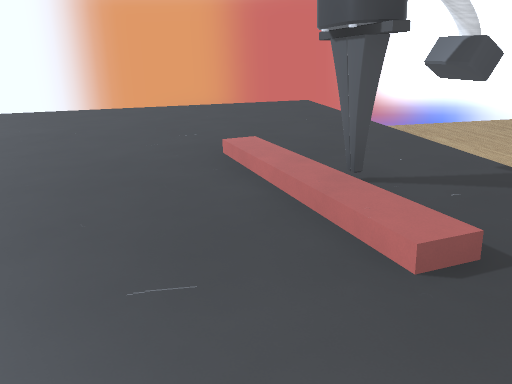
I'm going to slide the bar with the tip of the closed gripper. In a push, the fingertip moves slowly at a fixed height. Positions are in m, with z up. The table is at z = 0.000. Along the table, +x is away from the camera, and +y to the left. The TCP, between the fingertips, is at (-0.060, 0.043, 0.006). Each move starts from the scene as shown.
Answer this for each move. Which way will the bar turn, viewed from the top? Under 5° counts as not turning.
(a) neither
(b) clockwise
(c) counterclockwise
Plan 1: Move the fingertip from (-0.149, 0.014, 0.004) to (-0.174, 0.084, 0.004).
b
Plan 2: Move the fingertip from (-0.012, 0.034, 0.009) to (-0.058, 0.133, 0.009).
c
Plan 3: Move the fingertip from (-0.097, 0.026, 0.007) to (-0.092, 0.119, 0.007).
b
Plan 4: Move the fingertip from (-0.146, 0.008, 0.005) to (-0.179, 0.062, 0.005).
b
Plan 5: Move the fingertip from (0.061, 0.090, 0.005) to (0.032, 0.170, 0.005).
c
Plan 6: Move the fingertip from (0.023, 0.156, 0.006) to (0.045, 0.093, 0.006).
b
